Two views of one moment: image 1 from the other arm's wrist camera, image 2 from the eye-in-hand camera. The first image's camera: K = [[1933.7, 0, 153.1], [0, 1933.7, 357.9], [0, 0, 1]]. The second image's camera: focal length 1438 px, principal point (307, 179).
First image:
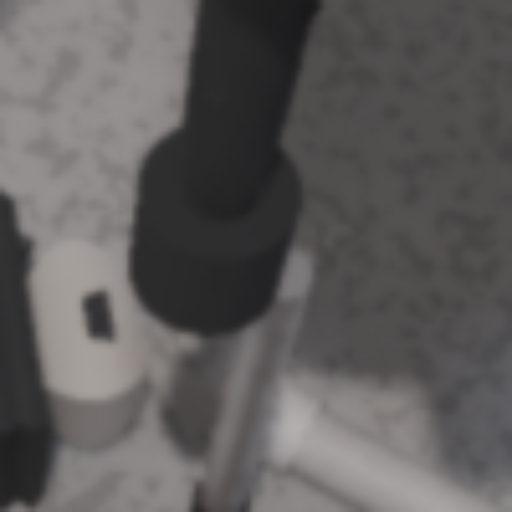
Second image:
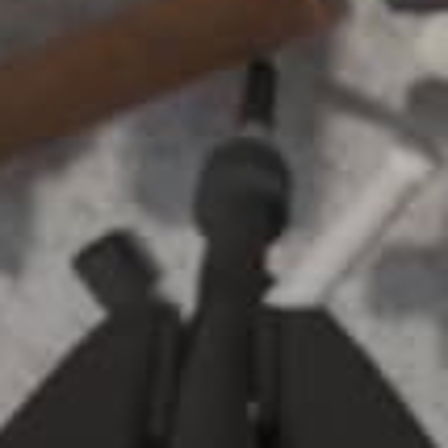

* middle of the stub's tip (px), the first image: (282, 272)
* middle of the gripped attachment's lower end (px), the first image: (203, 270)
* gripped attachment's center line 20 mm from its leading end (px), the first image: (229, 142)
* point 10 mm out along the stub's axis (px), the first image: (298, 212)
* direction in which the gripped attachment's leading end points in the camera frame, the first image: [-0.08, 0.47, 0.88]
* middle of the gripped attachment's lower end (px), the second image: (245, 181)
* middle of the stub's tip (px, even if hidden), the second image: (241, 225)
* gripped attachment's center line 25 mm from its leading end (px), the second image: (237, 239)
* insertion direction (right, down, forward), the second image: [0.00, -0.30, 0.95]
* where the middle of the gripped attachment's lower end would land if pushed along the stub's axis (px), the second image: (245, 181)
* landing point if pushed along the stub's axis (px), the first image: (203, 271)
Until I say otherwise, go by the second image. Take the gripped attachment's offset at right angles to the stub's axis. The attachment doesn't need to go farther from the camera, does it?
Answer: Yes, it does.
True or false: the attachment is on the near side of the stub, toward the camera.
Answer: True
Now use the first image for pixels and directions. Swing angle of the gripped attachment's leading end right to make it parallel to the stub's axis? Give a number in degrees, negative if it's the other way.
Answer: 0
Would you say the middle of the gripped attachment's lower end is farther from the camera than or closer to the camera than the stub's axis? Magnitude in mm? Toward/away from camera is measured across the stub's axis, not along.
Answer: 1.8 mm closer
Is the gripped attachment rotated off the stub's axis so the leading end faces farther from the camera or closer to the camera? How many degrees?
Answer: 0°
